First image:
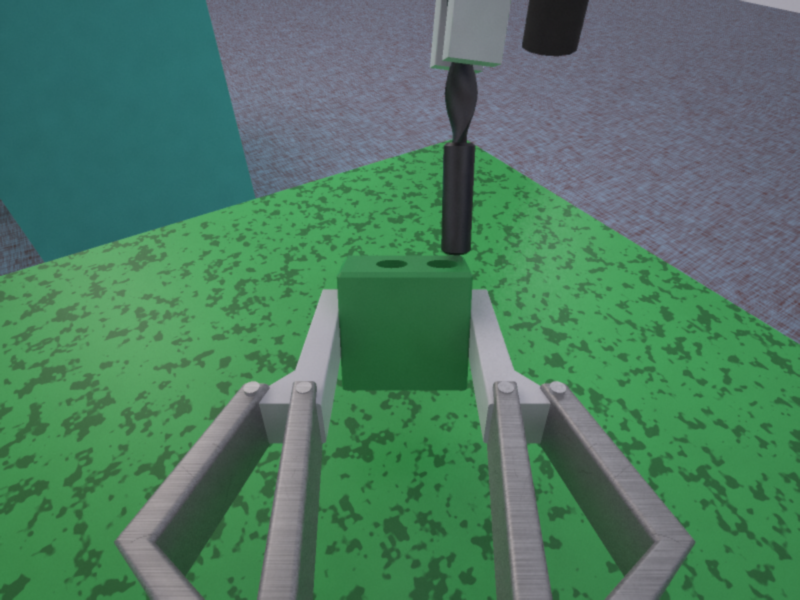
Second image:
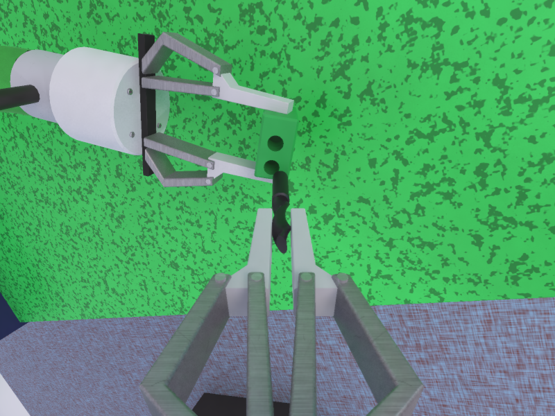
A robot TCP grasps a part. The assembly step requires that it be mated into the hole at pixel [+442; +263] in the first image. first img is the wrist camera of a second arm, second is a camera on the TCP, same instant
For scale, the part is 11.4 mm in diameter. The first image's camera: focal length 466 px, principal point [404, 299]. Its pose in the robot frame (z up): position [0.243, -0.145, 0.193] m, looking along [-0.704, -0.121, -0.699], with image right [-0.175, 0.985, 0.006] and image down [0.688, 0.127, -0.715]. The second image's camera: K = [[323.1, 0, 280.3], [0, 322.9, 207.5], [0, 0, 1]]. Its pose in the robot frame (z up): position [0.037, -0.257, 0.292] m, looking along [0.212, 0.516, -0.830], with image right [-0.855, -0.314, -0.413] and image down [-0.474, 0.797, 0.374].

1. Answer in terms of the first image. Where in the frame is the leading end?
[455, 252]
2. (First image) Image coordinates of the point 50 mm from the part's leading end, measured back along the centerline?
[460, 113]
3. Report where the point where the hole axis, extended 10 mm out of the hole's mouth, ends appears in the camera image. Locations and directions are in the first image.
[443, 237]
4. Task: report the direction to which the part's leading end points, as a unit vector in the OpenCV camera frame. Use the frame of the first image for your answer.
[0.00, 0.94, 0.33]
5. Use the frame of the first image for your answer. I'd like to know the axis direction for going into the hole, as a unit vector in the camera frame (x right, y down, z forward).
[0.00, 0.94, 0.34]
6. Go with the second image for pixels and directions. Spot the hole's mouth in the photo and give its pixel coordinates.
[271, 167]
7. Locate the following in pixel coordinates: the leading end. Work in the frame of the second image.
[280, 177]
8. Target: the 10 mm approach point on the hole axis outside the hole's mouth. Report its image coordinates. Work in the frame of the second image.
[271, 172]
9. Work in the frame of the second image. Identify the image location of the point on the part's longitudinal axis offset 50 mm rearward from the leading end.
[280, 208]
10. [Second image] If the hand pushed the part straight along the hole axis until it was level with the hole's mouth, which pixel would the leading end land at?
[280, 176]
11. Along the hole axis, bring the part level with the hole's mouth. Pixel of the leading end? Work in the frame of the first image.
[455, 258]
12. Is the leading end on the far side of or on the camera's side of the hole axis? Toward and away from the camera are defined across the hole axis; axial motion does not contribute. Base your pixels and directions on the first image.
far side
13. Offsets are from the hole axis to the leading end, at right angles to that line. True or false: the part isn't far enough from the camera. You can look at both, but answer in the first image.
False
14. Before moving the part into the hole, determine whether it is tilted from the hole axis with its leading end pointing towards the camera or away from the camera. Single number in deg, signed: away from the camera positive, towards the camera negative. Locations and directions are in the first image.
-1
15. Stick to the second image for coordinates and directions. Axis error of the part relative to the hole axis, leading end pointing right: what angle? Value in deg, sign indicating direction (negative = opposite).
-1
